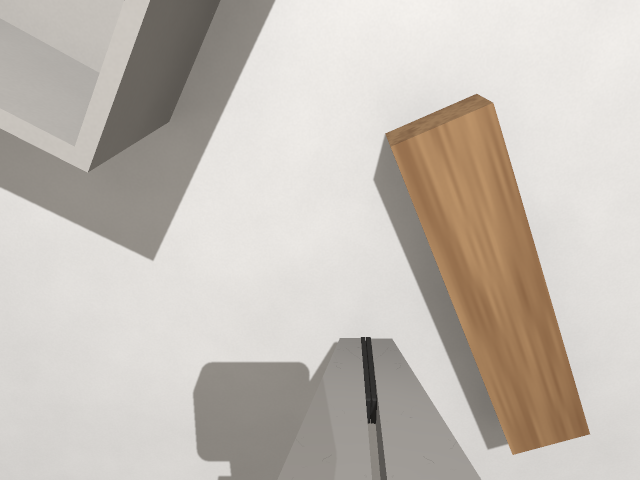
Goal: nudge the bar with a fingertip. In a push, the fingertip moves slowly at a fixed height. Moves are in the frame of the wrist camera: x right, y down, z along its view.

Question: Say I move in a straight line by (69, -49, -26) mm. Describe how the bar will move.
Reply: It slides, and turns clockwise by about 40° (seen from above).
